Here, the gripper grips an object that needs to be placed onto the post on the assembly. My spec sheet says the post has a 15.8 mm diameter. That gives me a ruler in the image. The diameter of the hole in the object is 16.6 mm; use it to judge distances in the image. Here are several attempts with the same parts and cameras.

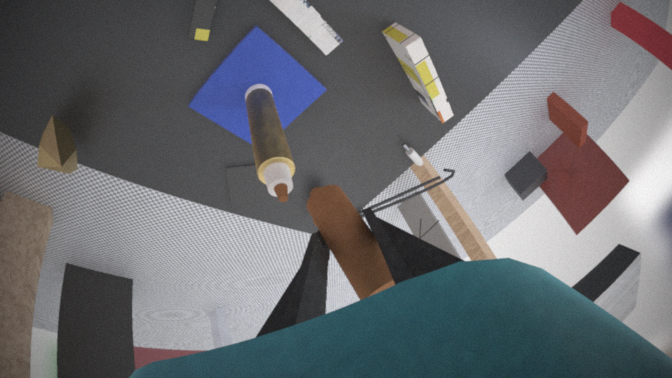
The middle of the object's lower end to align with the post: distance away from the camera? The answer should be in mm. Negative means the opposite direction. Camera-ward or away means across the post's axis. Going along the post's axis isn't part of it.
0.1
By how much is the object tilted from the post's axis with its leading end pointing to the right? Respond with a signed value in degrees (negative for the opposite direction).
-8.4
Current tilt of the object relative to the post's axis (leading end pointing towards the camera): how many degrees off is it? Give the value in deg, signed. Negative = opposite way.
-1.7
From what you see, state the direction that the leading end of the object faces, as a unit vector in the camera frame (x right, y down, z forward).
[-0.45, -0.65, 0.61]

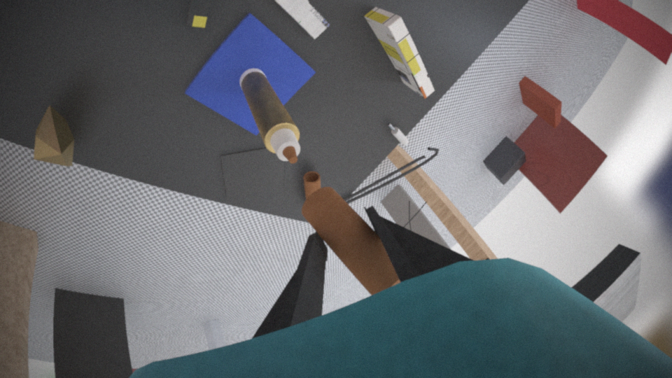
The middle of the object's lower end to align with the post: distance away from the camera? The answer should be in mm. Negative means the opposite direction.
-6.2
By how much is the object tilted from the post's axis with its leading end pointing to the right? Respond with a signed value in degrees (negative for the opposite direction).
-11.4
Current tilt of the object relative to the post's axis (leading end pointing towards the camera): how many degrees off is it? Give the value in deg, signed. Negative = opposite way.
3.7
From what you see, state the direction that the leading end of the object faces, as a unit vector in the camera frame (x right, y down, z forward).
[-0.61, -0.61, 0.51]

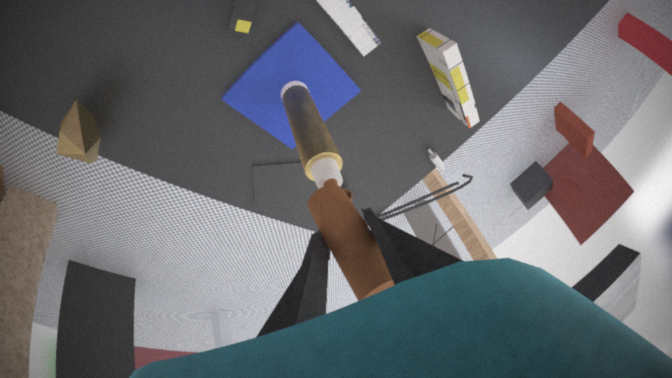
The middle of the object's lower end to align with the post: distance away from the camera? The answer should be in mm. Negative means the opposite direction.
1.2
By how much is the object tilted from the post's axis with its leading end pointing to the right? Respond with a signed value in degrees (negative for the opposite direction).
-8.3
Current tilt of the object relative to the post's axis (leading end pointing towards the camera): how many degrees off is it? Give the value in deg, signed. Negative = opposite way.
-0.7
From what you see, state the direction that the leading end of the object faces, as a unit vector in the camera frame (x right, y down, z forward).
[-0.43, -0.65, 0.63]

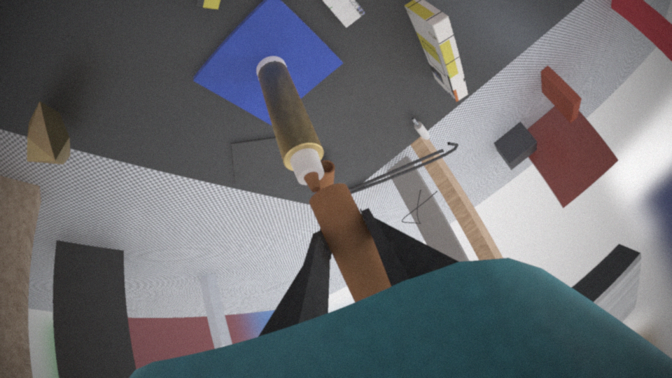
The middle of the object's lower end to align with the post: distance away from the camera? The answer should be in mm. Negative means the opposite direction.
-1.6
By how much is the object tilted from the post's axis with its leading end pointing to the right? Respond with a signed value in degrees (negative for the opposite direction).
-3.2
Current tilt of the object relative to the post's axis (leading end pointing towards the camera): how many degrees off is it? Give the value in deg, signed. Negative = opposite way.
7.8
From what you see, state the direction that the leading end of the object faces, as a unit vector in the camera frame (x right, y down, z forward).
[-0.41, -0.83, 0.37]

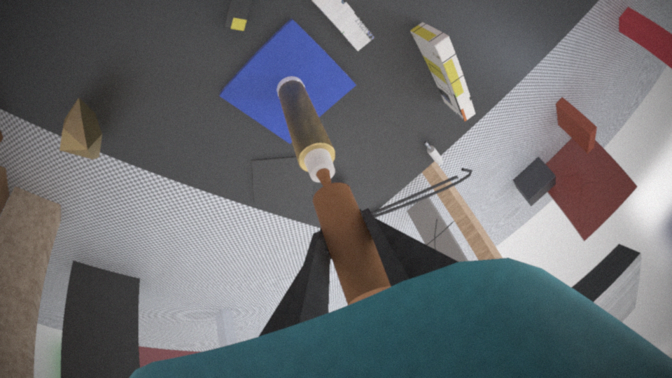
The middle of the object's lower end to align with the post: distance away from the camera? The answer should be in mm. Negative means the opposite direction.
0.0
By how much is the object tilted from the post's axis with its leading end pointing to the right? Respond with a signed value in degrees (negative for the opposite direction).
0.0
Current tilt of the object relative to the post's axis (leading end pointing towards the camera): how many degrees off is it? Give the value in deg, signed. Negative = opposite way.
0.0
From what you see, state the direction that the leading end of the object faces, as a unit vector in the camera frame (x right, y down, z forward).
[-0.30, -0.71, 0.64]

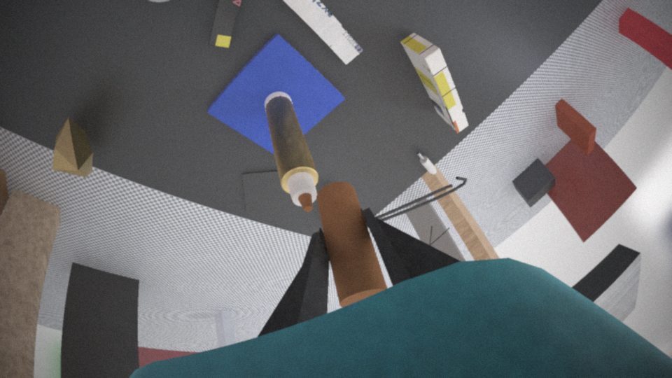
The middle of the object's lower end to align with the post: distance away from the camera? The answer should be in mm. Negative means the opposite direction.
6.0
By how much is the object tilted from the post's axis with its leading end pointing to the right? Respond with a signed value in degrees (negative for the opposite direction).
5.3
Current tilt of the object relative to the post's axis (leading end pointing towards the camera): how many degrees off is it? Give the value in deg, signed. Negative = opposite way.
-1.5
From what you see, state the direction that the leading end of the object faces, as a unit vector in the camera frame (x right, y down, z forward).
[-0.21, -0.72, 0.66]

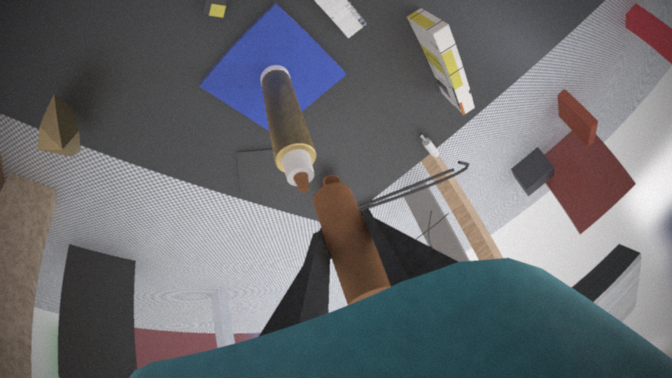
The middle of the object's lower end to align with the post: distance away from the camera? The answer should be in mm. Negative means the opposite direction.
-9.7
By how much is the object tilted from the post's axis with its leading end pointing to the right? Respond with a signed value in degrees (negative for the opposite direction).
-1.2
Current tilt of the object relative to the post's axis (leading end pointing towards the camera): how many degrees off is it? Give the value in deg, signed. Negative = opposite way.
-3.9
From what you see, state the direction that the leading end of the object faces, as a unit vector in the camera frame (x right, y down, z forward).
[-0.30, -0.71, 0.64]

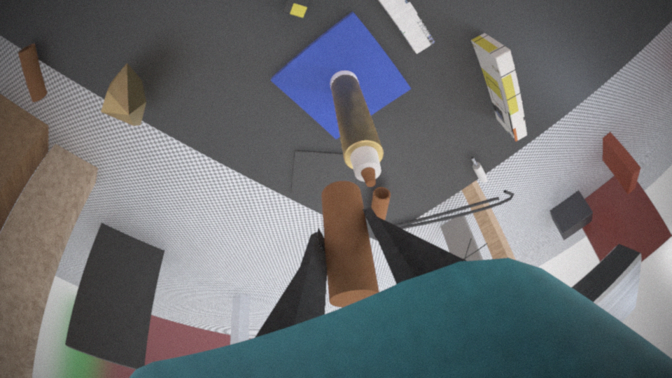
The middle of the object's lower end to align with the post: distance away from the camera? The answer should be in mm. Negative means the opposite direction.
-3.1
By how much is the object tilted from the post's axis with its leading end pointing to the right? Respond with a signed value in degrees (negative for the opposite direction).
0.7
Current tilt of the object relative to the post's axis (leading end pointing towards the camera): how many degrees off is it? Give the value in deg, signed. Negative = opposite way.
-1.1
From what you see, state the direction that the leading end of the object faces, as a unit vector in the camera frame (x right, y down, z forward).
[-0.09, -0.73, 0.68]
